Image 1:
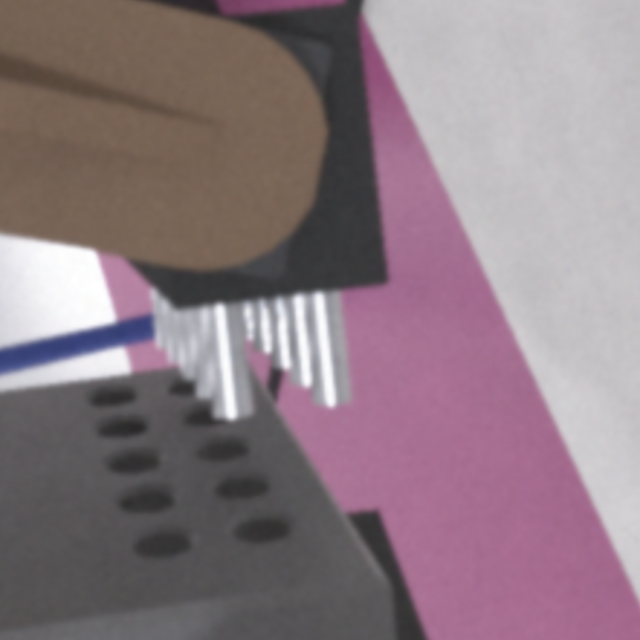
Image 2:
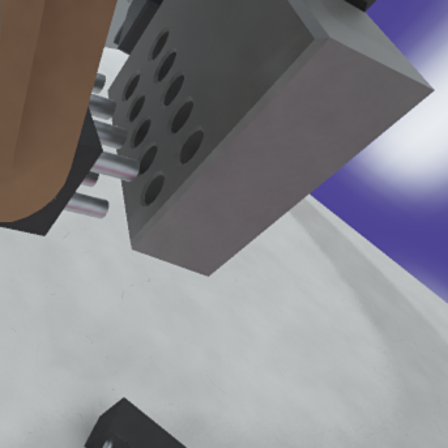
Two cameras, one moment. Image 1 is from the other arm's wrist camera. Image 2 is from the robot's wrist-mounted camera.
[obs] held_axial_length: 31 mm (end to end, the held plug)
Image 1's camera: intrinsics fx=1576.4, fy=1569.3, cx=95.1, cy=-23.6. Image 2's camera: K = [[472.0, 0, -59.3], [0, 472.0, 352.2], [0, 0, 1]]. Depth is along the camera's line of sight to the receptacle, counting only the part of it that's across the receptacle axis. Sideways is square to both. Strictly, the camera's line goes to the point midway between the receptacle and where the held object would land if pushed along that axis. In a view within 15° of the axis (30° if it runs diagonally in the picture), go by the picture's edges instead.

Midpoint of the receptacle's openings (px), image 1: (178, 453)
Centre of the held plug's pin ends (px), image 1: (244, 369)
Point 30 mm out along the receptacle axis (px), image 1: (145, 126)
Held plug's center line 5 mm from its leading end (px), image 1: (238, 313)
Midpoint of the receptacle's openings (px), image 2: (155, 111)
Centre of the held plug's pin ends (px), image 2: (97, 130)
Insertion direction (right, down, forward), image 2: [0.94, 0.26, 0.20]
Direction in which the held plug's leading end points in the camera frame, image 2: [0.95, 0.13, 0.27]
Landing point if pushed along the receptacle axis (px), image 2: (130, 144)
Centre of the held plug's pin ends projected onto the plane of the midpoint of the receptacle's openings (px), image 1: (251, 444)
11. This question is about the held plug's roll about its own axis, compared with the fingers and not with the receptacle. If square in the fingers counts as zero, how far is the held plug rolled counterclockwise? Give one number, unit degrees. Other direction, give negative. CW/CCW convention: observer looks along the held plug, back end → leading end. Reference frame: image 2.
0
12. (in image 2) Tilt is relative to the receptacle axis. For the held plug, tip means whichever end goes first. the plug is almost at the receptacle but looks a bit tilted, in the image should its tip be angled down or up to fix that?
its tip should be angled down.
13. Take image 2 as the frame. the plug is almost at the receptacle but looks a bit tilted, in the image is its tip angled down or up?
its tip is angled up.
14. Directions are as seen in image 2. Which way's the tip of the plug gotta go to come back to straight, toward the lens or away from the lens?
Toward
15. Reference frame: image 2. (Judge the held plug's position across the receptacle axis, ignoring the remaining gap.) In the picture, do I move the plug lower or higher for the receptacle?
Move it higher in the picture.
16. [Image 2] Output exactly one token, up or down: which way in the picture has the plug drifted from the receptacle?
down
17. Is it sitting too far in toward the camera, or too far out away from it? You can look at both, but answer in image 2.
Too far out away from it
